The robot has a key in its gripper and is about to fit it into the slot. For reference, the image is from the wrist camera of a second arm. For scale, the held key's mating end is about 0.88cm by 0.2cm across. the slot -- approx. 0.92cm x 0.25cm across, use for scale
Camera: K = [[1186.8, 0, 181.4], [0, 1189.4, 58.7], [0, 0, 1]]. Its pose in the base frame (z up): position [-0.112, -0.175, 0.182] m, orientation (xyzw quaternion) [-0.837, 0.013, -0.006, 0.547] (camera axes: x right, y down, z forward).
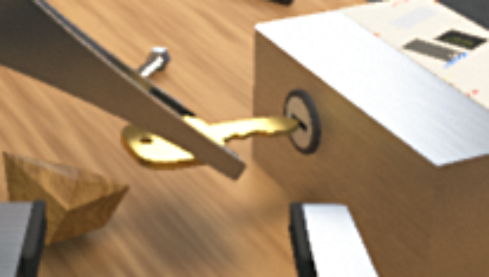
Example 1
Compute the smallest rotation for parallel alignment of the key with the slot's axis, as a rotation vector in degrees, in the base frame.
[1, -3, 0]
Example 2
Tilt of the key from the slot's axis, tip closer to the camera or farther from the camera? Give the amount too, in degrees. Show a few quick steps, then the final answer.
Tip at [296, 124]
50 mm back along its center line: [133, 148]
If it were straight, that would be at [133, 158]
The difference has a component of 1.9 px closer to the camera
At about 1.16 px/mm, that's 1.9 / 1.16 = 1.6 mm
Its rear end leans asin(1.6 / 50) = 2° that way, so its tip points farther from the camera
Final answer: 2 degrees farther
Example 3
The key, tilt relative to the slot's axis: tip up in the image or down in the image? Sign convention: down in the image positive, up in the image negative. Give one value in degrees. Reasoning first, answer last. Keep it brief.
Tip at [296, 124]
50 mm back along its center line: [133, 148]
If it were straight, that would be at [133, 158]
The difference has a component of 9.3 px up in the image
At about 3.72 px/mm, that's 9.3 / 3.72 = 2.5 mm
Its rear end leans asin(2.5 / 50) = 3° that way, so its tip points down in the image
Final answer: 3
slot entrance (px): [298, 122]
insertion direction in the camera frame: [0.92, -0.16, 0.36]
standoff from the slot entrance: 1.1 mm
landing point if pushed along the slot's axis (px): [299, 123]
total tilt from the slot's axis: 3 degrees
